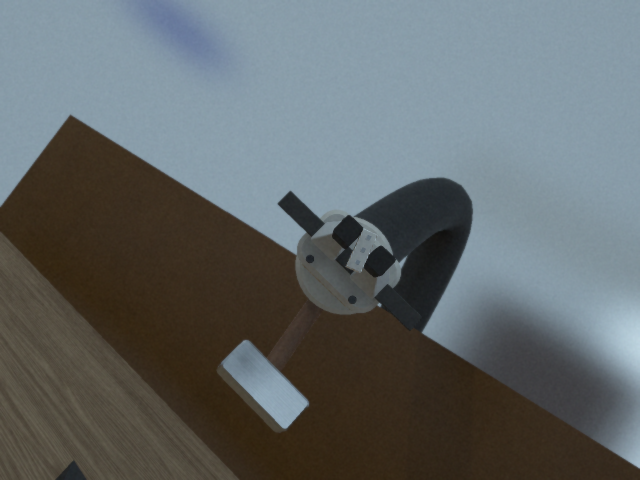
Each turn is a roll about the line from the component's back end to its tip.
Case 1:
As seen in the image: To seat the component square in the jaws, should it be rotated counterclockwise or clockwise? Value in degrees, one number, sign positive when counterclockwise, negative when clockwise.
-20

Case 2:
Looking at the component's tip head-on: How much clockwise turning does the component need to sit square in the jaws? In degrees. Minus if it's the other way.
20

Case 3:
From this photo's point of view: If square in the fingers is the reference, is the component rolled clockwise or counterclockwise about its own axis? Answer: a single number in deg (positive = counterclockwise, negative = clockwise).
20

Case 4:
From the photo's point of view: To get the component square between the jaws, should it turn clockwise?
Yes
